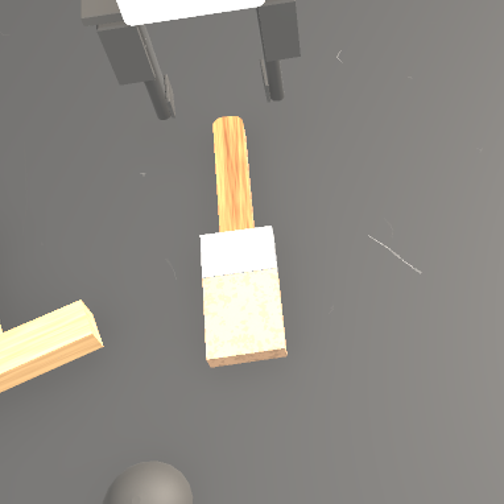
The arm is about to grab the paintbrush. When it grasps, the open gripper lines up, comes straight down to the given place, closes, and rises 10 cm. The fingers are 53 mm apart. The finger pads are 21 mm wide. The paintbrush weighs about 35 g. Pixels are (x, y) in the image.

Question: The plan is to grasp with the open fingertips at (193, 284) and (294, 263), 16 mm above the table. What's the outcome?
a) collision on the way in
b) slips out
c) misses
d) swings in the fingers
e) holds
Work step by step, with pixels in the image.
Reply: Way in: clear.
Between the pads: nothing. They close 3 mm short of it.
Answer: c
